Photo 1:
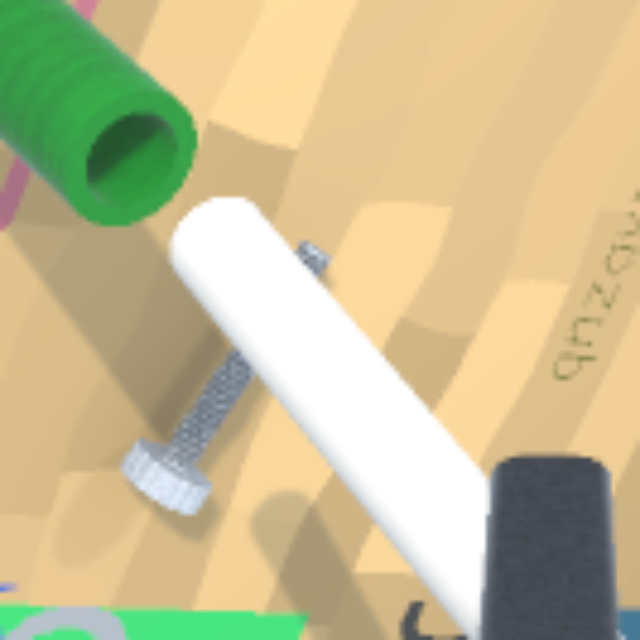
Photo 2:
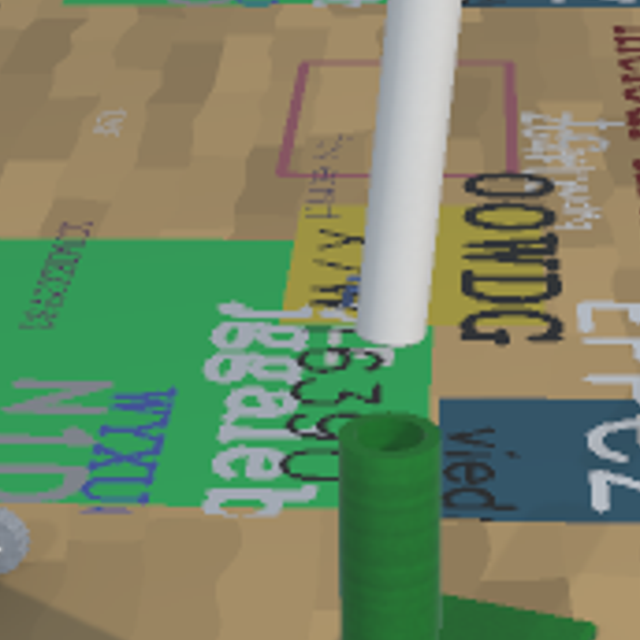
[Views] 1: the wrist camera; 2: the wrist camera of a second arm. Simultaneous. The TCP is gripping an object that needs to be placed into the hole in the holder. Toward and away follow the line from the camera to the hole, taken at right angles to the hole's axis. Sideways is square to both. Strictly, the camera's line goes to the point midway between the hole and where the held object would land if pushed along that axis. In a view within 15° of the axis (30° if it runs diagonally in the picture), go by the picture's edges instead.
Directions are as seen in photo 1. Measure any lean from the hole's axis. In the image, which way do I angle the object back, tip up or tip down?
Tip down
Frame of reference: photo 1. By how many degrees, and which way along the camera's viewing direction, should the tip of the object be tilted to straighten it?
4° toward the camera
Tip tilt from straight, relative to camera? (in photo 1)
4° away from the camera.
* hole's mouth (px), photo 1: [131, 159]
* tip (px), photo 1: [215, 239]
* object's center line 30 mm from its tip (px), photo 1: [469, 547]
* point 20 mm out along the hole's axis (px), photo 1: [318, 330]
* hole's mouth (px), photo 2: [389, 434]
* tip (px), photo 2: [389, 335]
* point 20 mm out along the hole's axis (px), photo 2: [389, 219]
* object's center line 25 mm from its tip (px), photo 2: [420, 48]
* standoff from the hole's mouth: 0.9 cm
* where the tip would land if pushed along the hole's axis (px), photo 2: [389, 434]
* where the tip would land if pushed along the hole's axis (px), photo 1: [130, 161]
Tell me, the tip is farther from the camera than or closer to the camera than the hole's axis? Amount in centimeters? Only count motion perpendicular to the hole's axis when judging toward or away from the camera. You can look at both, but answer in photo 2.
0.0 cm
